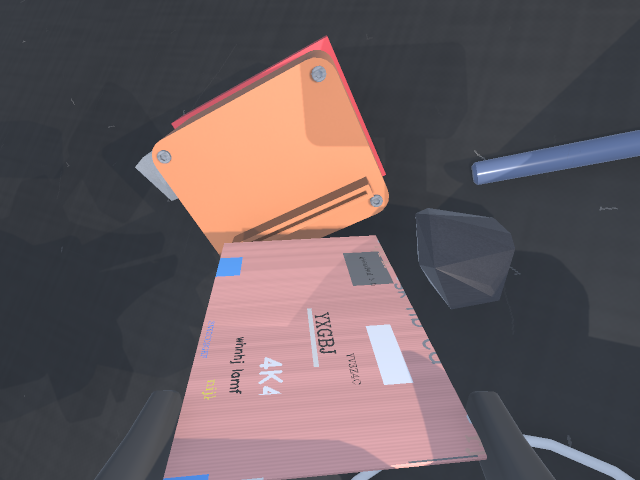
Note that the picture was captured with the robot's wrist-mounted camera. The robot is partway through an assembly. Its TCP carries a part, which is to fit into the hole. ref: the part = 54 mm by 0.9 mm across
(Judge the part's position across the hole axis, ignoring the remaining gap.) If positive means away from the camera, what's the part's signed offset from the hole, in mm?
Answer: +2 mm

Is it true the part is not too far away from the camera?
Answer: No

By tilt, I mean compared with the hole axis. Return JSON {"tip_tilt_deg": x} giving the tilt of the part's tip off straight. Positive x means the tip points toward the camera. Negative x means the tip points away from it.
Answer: {"tip_tilt_deg": -3}

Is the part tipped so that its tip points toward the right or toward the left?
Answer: Its tip points toward the left.

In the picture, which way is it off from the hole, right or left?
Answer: right

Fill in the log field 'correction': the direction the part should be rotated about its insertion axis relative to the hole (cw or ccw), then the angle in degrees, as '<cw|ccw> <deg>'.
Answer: ccw 26

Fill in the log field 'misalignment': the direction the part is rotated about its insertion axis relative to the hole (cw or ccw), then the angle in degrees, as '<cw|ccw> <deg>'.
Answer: cw 26
